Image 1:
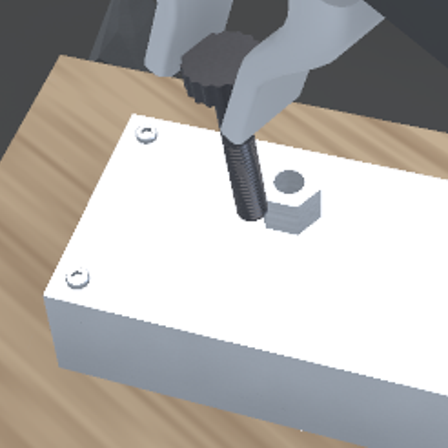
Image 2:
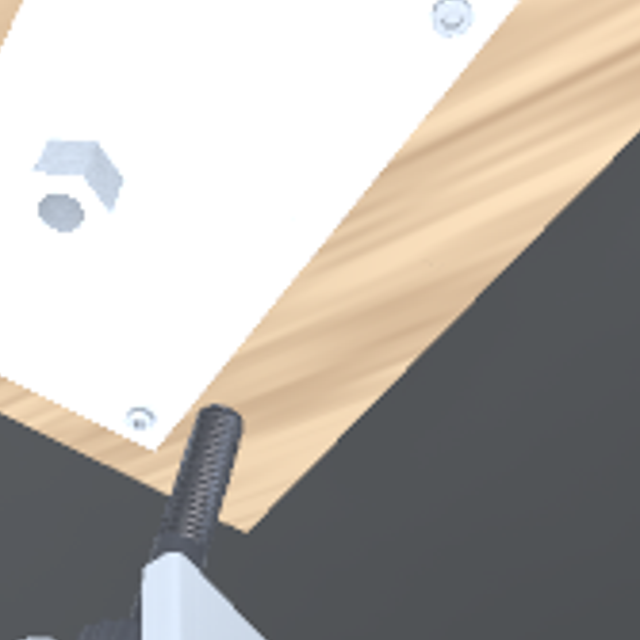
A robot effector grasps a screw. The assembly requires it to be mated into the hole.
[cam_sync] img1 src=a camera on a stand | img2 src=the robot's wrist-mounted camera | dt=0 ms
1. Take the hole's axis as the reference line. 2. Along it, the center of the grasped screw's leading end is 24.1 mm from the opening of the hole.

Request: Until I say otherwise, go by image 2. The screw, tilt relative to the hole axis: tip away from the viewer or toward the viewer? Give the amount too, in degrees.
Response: 6° toward

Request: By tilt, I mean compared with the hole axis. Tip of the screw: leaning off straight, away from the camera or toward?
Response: Toward

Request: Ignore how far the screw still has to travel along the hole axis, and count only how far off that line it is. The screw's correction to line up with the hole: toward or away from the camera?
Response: Toward

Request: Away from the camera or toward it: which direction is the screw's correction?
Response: Toward the camera.

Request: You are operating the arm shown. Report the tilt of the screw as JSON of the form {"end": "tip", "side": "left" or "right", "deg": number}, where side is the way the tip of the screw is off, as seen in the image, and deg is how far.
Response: {"end": "tip", "side": "right", "deg": 4}

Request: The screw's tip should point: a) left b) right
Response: a
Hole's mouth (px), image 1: [289, 181]
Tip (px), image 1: [252, 210]
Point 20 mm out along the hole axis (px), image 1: [287, 116]
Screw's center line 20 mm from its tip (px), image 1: [236, 131]
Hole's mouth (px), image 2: [61, 212]
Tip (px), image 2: [220, 419]
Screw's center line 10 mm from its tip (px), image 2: [200, 484]
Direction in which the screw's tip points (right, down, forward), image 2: [0.26, -0.64, 0.72]
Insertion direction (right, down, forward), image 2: [0.16, -0.59, 0.79]
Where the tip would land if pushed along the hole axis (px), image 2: [242, 299]
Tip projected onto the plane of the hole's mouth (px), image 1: [256, 289]

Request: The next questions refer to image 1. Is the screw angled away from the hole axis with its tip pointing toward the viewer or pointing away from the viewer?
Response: Toward

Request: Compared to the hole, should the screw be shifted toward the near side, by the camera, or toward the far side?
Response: Toward the far side, 26.8 mm.

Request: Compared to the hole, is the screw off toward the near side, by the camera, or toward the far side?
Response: Toward the near side, 26.8 mm.
